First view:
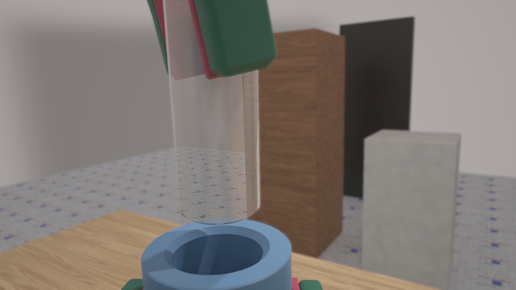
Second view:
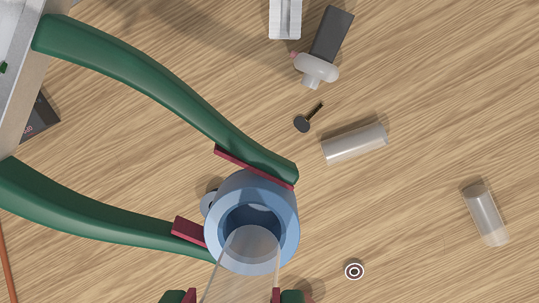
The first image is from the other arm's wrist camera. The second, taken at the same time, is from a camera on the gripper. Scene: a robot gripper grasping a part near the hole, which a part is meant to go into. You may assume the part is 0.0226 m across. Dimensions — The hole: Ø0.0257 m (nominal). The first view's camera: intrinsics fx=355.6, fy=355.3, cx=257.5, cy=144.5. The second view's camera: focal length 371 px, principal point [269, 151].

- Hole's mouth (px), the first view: [217, 246]
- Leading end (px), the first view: [220, 208]
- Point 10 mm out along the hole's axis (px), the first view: [216, 213]
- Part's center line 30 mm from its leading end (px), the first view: [215, 102]
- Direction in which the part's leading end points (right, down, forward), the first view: [0.02, 0.97, 0.25]
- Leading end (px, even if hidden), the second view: [252, 249]
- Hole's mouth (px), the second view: [251, 233]
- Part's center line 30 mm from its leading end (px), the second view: [240, 294]
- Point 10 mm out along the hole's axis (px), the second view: [250, 244]
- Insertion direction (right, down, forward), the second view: [0.02, -0.25, 0.97]
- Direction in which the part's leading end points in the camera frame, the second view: [0.09, -0.23, 0.97]
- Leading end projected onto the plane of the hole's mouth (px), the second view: [254, 237]
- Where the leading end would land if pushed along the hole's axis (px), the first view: [221, 243]
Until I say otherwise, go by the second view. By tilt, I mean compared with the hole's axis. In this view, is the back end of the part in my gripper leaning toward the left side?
Yes
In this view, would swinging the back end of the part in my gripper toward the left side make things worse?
Yes
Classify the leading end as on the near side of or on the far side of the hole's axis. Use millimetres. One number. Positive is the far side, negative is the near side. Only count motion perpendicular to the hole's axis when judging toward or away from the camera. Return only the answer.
2
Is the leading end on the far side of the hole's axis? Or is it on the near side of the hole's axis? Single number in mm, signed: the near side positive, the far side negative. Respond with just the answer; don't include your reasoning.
-2
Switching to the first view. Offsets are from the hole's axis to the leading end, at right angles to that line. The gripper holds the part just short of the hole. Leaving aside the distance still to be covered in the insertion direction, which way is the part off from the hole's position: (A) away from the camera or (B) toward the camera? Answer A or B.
A
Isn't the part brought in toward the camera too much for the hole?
No
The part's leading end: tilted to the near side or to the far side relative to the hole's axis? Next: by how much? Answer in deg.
Far side, 4 degrees
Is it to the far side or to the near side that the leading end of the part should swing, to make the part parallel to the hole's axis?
Near side
